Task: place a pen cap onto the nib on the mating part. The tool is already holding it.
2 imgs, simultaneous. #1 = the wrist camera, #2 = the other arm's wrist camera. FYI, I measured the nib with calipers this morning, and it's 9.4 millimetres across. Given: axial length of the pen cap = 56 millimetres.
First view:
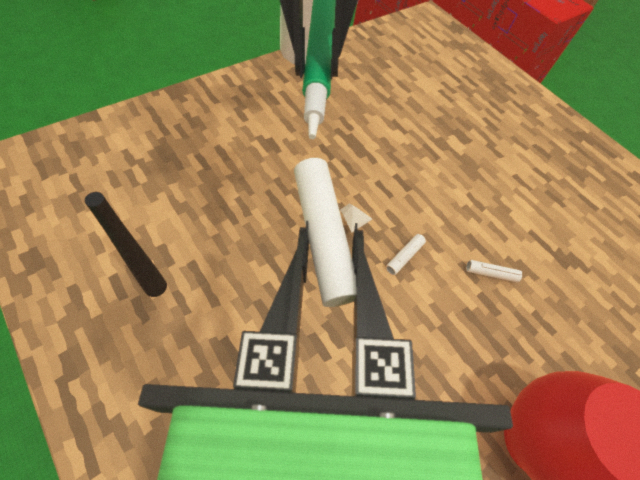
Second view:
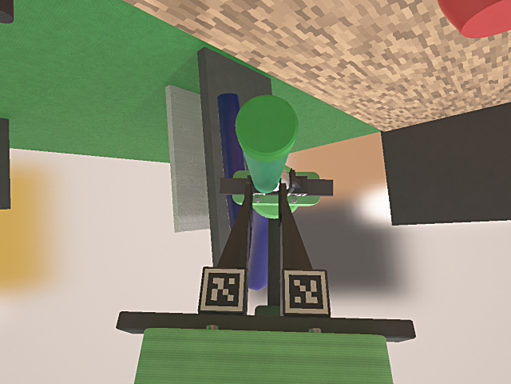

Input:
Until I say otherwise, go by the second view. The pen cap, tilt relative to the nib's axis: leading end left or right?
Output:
Left
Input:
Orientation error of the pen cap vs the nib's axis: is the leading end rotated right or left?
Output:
Left
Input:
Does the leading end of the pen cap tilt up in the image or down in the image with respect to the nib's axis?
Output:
Down
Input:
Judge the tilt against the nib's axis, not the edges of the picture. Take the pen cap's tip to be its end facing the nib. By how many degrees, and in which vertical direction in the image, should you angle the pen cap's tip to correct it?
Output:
6.9° up
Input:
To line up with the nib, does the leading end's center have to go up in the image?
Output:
No
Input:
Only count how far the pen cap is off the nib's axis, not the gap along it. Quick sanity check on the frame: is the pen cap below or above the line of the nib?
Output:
Above
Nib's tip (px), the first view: [312, 136]
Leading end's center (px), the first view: [310, 168]
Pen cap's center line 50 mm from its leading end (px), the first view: [338, 285]
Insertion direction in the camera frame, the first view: [0.05, -0.86, 0.51]
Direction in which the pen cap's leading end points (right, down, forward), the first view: [-0.20, -0.90, 0.39]
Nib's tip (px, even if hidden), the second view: [265, 186]
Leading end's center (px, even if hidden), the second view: [265, 181]
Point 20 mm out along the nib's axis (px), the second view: [265, 190]
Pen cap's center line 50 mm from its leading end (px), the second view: [282, 181]
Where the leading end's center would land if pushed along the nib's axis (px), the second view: [266, 178]
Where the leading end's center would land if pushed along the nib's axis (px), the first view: [312, 145]
